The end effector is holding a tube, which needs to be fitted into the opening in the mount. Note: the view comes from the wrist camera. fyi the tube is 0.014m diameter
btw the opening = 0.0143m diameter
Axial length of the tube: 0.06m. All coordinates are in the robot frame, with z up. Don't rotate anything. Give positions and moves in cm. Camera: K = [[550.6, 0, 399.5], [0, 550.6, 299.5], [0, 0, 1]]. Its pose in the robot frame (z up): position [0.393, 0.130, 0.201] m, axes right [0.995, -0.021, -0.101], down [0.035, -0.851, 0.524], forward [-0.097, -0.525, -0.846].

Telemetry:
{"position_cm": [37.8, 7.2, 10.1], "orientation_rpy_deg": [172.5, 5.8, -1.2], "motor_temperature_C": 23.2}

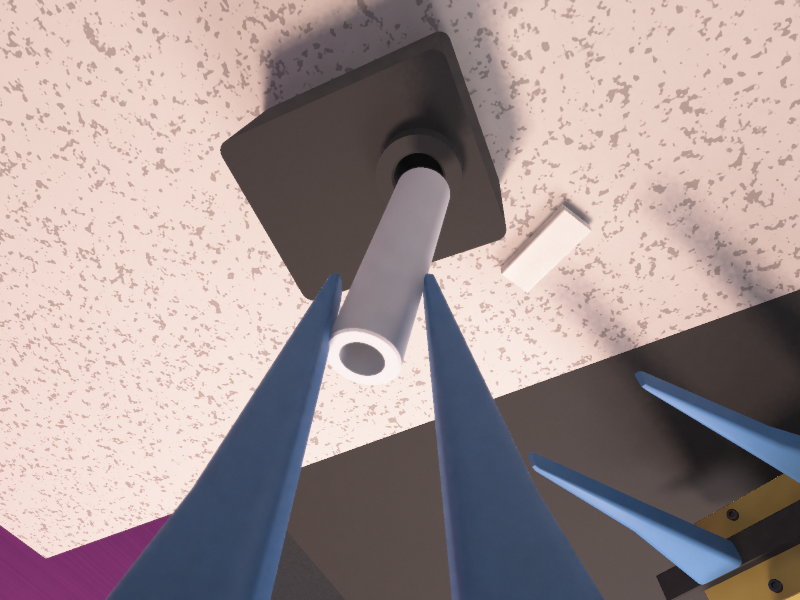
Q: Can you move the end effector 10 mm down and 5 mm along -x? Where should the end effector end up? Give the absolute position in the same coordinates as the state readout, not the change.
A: [37.3, 7.2, 9.1]

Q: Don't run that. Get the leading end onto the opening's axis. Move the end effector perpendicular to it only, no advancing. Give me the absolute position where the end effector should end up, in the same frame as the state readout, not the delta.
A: [37.6, 7.0, 10.1]
